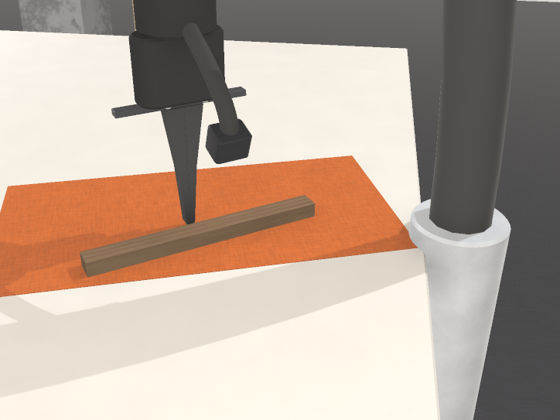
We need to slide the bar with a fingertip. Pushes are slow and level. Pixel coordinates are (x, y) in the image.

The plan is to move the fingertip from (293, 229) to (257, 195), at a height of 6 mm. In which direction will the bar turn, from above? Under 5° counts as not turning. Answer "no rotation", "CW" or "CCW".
CCW
